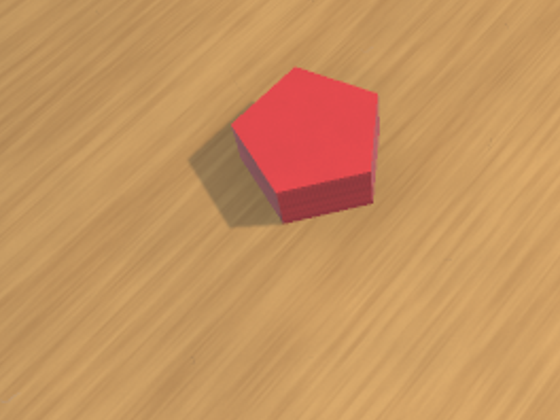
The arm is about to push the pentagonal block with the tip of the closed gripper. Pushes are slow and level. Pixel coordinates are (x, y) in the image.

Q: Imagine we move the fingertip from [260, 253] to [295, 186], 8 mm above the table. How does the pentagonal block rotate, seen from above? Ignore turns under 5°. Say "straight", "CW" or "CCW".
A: straight
